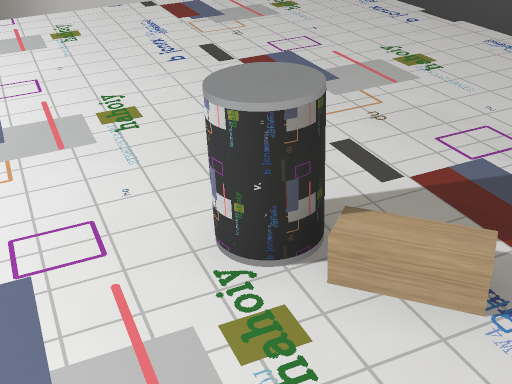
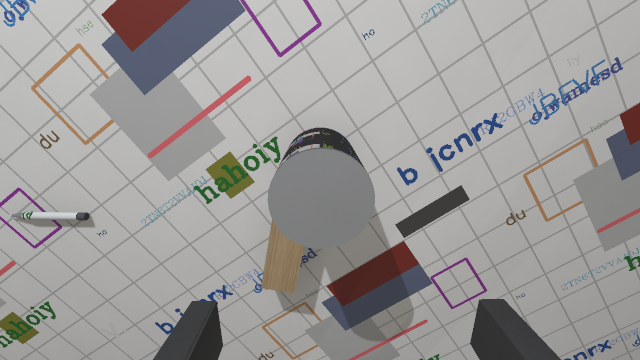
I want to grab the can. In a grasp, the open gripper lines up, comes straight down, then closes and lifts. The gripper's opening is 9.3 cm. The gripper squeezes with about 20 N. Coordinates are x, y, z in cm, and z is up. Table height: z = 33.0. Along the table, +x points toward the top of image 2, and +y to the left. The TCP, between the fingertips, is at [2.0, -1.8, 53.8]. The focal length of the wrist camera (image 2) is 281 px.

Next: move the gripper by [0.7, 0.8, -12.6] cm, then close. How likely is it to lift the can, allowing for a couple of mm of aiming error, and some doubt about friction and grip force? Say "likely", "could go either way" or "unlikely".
likely
